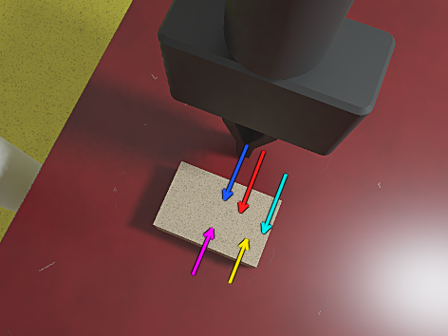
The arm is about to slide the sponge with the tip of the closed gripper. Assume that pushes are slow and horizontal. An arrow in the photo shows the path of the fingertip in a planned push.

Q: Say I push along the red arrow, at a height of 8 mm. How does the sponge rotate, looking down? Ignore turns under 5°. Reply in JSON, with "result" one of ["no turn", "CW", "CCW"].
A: {"result": "CW"}
